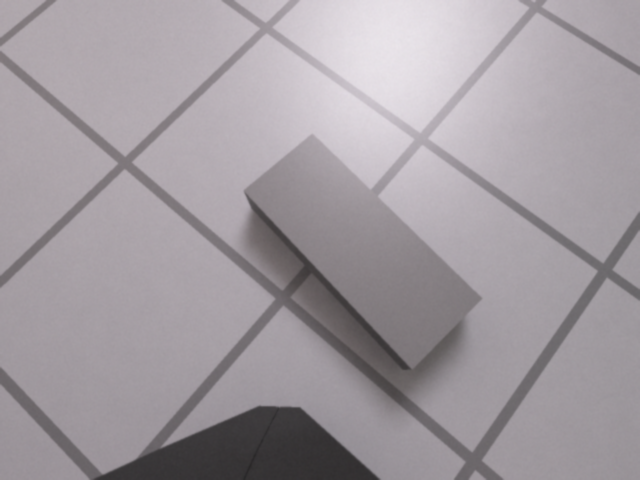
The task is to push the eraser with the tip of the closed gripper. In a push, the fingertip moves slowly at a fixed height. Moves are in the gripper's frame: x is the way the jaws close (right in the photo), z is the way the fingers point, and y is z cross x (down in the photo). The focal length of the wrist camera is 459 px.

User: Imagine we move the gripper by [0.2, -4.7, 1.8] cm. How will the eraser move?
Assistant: It slides, and turns clockwise by about 20° (seen from above).

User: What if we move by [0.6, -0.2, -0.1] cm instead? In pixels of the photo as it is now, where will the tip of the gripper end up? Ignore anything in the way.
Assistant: [307, 425]
